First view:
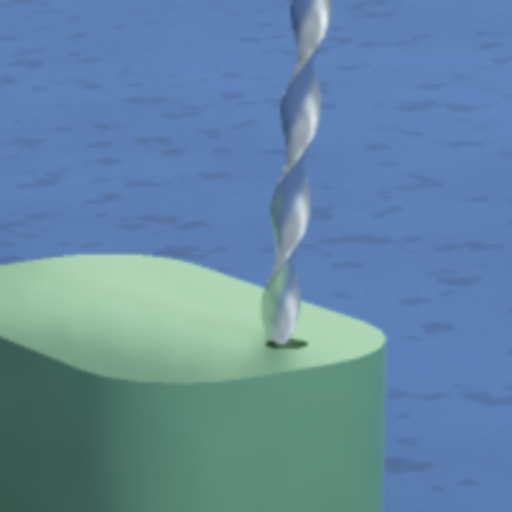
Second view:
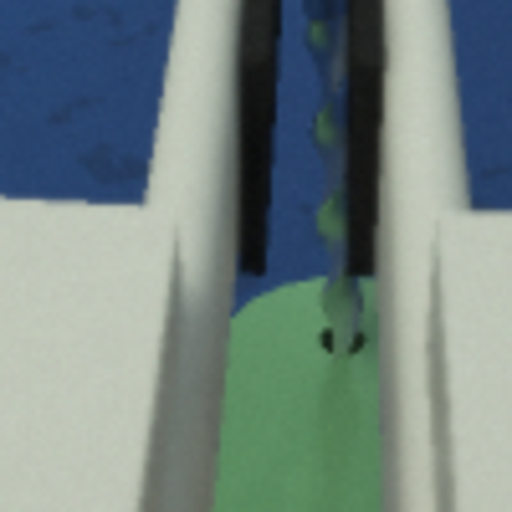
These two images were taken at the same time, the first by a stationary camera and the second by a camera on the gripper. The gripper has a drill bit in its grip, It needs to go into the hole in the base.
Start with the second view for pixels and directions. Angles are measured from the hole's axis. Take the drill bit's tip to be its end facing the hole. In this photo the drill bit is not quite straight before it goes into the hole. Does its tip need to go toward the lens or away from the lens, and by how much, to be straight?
Away from the lens, 4°
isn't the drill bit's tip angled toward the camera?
yes
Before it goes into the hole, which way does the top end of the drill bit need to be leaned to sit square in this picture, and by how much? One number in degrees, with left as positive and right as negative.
-4°
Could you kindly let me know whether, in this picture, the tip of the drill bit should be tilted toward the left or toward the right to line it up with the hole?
The tip should be tilted toward the left.
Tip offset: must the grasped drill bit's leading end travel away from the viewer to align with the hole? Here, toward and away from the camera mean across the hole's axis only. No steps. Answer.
yes
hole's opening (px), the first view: (286, 344)
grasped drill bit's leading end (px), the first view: (276, 338)
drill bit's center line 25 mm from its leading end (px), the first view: (308, 32)
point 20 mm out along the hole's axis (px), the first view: (288, 99)
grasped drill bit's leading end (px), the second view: (343, 347)
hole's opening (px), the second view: (342, 339)
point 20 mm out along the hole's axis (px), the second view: (351, 146)
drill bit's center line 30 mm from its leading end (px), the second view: (327, 24)
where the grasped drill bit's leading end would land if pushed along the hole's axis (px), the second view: (343, 350)
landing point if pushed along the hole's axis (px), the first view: (276, 341)
